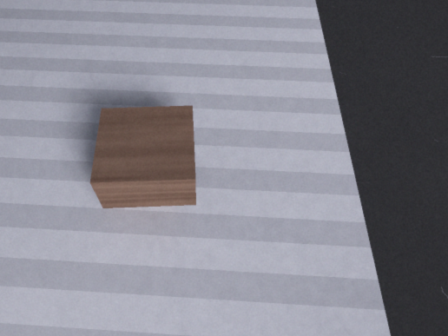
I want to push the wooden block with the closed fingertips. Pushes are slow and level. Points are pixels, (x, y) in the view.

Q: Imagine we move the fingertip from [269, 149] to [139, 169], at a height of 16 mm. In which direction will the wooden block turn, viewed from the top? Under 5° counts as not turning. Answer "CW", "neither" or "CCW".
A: CW

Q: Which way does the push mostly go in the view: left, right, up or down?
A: left
